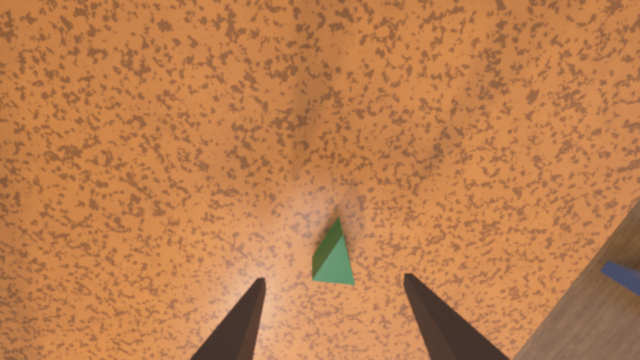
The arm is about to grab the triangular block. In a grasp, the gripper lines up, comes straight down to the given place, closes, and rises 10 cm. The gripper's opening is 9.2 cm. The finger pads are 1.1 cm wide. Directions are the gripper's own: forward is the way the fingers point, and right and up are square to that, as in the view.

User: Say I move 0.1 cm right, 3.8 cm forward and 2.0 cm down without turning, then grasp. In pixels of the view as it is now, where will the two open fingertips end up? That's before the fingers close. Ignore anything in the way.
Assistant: [277, 270] and [388, 267]

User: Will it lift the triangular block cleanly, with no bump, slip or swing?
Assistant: Yes.

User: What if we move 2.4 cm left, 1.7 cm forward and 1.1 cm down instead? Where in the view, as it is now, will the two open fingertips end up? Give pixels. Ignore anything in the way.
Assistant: [239, 279] and [363, 276]

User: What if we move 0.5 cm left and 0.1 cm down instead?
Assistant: [258, 284] and [396, 280]

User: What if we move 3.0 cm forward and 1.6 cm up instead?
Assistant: [271, 238] and [392, 234]

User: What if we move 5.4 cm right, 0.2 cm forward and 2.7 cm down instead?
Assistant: [346, 309] and [475, 305]
